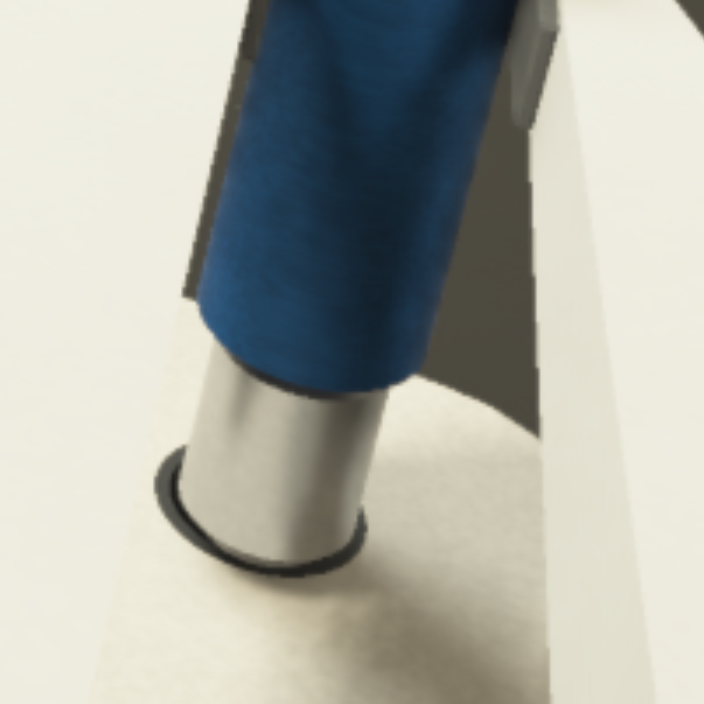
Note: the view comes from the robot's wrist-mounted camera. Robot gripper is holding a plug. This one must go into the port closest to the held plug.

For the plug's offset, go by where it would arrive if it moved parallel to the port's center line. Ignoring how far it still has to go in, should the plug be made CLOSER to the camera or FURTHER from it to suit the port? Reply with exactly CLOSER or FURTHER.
FURTHER
